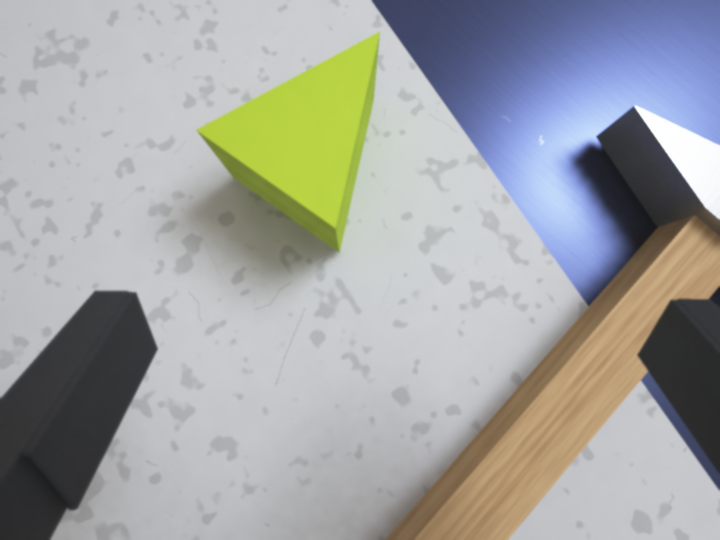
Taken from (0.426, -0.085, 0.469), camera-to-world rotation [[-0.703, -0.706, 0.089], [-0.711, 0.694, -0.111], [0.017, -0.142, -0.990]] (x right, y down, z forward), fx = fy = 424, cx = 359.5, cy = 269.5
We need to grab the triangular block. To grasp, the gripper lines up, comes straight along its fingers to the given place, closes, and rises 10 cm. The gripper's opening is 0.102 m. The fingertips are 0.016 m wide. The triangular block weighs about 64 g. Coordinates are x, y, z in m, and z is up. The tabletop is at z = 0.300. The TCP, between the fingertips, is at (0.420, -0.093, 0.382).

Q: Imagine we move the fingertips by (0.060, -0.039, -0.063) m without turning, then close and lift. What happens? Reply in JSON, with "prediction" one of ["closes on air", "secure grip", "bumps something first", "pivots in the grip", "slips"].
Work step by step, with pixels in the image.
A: Open fingertips: (202, 135) and (476, 140)
Their height above the table: 0.019 m
Way in: clear.
The fingers overlap it by 0.041 m from their tips.
Width at the pads: 0.052 m
Once gripped, the pads press on it about 5° from head-on.
Weight: about 64 g
Center of mass: (311, 154)
The pads can hold that.
Answer: {"prediction": "secure grip"}
